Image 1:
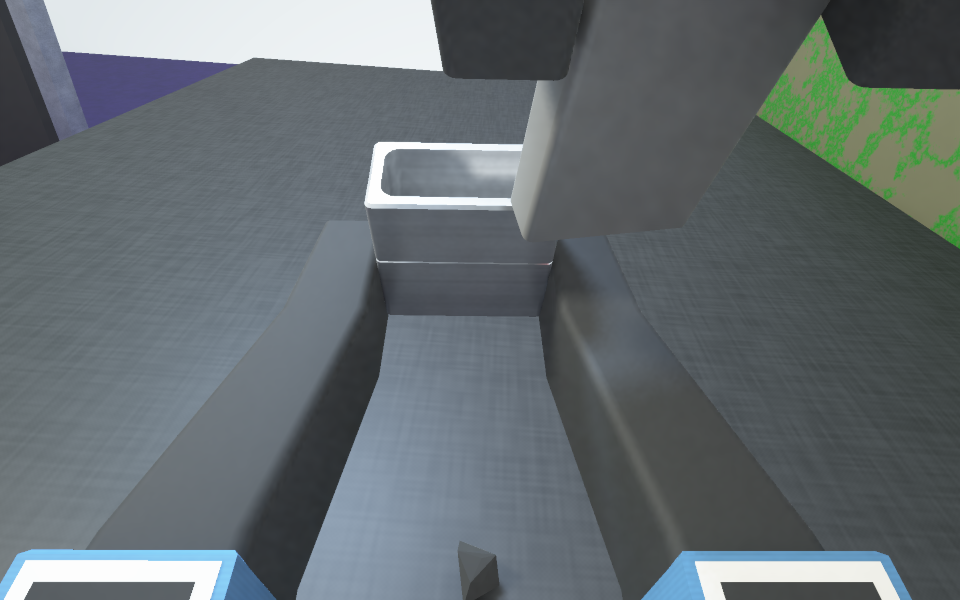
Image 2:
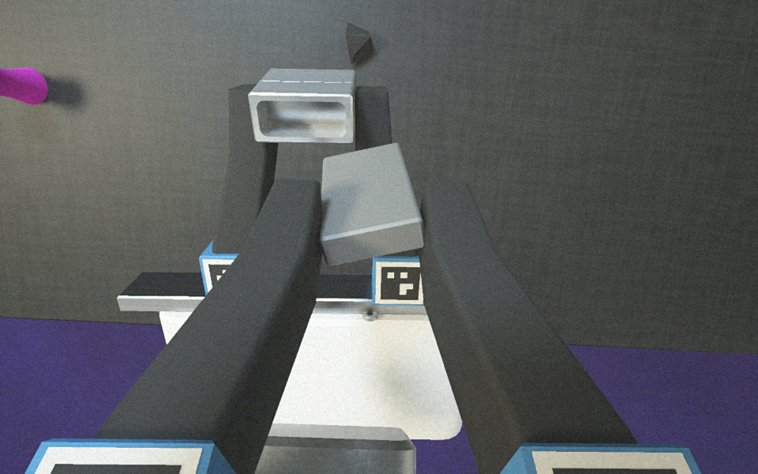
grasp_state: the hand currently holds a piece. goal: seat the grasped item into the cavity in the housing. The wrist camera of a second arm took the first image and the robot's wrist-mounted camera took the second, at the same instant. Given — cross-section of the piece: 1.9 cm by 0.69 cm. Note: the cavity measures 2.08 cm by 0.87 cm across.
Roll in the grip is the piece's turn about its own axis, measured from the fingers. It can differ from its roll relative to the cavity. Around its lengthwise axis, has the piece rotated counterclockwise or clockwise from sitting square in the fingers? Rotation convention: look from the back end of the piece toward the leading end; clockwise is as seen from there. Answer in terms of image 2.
Counterclockwise

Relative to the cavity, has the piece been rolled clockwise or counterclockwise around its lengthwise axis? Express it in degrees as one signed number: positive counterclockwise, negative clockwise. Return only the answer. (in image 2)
11.9

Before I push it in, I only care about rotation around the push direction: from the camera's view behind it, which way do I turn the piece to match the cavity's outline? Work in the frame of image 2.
Clockwise

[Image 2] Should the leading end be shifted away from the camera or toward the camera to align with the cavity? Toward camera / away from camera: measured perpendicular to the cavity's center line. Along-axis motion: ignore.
Toward

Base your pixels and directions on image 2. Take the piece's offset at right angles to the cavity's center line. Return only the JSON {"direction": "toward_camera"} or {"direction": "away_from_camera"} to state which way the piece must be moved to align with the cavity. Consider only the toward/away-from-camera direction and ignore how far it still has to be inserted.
{"direction": "toward_camera"}

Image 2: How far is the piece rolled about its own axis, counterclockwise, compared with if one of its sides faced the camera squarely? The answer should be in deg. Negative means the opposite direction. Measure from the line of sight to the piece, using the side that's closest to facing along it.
5.3

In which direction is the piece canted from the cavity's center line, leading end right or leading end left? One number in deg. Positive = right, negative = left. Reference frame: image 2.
-4.6
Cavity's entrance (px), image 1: [465, 172]
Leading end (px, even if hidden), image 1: [596, 214]
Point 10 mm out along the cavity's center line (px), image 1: [466, 102]
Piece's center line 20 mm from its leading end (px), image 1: [671, 42]
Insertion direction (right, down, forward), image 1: [-0.03, 0.57, 0.82]
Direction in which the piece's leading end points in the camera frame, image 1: [-0.10, 0.56, 0.82]
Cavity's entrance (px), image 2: [302, 119]
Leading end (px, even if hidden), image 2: [363, 162]
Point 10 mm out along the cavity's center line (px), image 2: [295, 135]
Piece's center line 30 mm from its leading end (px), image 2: [372, 233]
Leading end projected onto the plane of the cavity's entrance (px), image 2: [363, 157]
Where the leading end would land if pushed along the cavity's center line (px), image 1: [591, 230]

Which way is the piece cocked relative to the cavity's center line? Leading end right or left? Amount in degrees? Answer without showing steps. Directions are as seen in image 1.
Left, 4.6°

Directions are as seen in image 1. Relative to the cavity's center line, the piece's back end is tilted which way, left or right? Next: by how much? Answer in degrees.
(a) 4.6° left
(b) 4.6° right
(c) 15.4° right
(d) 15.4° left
b
